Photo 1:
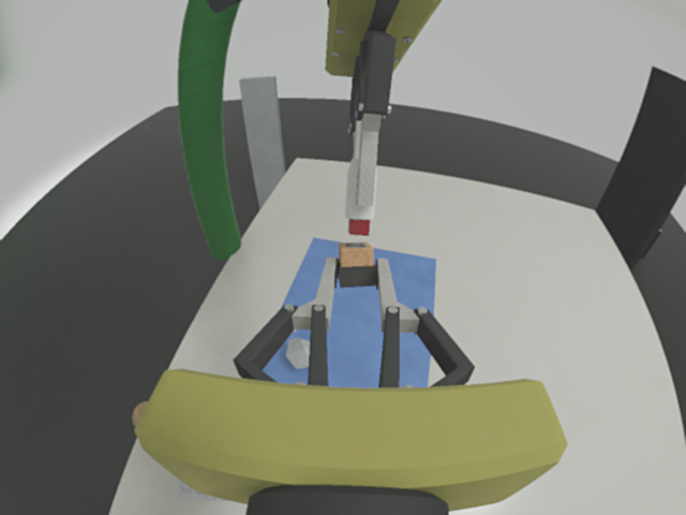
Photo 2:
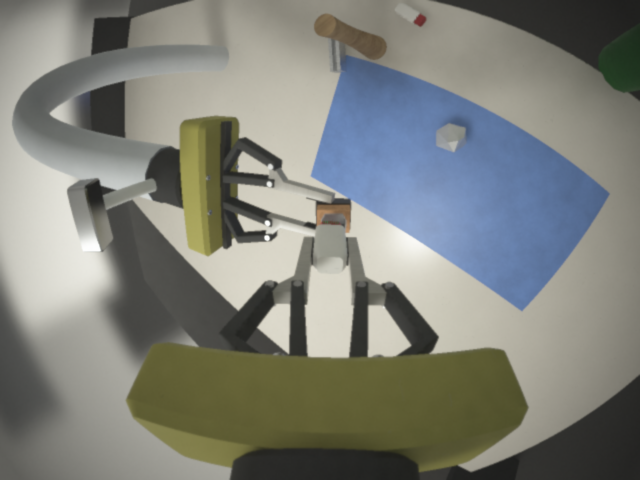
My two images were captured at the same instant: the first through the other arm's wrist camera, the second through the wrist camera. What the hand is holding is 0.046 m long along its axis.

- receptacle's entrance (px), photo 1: [354, 245]
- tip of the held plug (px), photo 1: [357, 233]
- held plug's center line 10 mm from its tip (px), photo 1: [358, 218]
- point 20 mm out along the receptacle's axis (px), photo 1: [354, 214]
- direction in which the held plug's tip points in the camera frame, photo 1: [-0.06, 0.98, 0.20]
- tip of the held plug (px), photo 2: [330, 228]
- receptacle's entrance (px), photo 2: [333, 221]
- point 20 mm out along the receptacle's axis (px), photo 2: [334, 232]
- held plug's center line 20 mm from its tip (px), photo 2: [330, 242]
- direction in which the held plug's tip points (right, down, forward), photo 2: [0.04, -0.53, 0.85]
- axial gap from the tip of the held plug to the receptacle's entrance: 7.7 mm
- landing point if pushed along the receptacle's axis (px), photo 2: [330, 224]
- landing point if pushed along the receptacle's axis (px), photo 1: [358, 245]
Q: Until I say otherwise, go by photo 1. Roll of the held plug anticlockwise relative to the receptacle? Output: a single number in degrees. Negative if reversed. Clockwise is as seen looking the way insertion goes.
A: -2
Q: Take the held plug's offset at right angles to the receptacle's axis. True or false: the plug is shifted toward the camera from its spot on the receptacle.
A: True
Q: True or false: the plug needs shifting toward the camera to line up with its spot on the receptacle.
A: False
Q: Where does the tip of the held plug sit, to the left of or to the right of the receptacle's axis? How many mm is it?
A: right, 2.2 mm
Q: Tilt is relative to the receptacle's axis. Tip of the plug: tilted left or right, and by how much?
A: Left by 5°
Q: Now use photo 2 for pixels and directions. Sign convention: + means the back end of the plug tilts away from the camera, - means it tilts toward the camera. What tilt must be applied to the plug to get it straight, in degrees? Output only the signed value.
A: -5
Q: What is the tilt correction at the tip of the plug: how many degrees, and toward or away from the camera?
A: 5° away from the camera
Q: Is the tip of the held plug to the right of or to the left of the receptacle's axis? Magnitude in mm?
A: left, 2.7 mm
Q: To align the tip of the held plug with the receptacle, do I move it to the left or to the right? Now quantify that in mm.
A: right, 2.7 mm
